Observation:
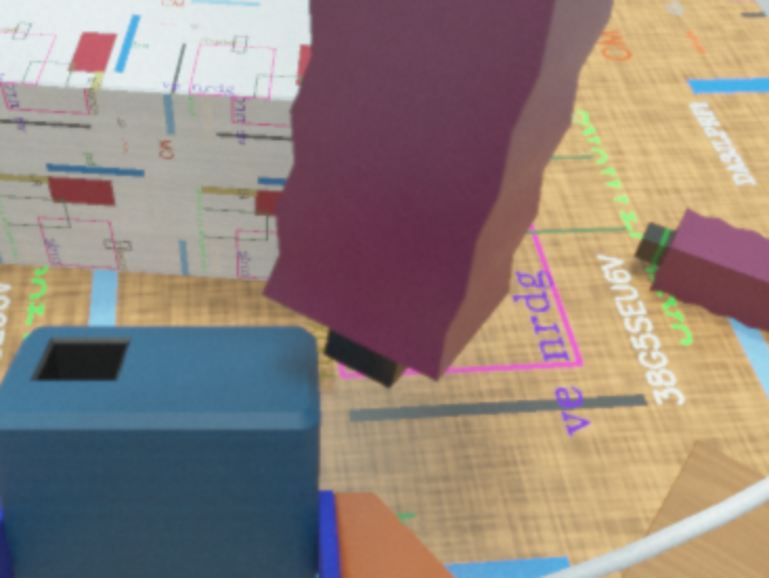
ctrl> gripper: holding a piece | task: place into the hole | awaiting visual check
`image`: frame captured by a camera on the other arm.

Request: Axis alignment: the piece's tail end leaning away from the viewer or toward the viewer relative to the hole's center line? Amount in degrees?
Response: Toward, 10°
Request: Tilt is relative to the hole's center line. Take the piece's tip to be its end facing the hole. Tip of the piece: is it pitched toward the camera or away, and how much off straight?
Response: Away, 10°
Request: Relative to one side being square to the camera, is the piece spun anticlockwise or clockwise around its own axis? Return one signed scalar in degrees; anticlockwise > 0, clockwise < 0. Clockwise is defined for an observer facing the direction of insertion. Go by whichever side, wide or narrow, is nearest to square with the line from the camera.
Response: -19
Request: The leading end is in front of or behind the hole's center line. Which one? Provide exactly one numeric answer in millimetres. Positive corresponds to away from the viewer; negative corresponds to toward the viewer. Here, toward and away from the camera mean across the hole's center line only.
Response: -4.8
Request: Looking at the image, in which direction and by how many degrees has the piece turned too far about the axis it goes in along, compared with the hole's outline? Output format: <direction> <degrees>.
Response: clockwise 32
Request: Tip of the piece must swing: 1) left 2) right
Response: 2
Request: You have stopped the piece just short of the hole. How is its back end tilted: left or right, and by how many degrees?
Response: Right, 7°
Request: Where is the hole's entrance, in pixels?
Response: x=82, y=357
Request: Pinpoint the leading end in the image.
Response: x=373, y=354
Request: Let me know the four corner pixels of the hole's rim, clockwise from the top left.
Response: x=53, y=338, x=127, y=338, x=114, y=378, x=35, y=378
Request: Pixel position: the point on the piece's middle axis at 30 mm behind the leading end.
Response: x=452, y=59
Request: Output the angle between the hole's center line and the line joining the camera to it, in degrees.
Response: 60°
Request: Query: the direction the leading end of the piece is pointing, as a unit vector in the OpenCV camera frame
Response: [-0.14, 0.77, 0.62]
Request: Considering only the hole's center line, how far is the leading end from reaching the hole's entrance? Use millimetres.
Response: 1.8 mm
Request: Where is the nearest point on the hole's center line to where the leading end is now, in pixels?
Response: x=80, y=342
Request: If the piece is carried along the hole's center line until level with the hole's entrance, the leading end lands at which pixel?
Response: x=372, y=369
